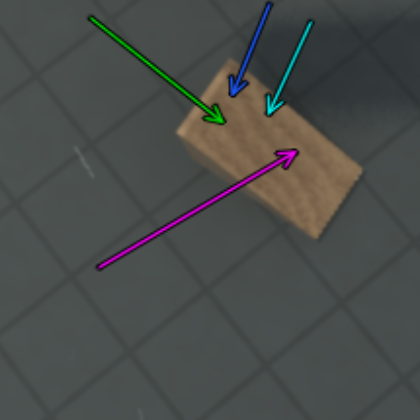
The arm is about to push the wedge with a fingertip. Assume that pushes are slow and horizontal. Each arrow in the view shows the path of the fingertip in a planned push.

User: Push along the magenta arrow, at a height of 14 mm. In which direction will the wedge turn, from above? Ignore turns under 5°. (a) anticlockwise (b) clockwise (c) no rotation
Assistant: a

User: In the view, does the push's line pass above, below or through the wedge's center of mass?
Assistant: Below it
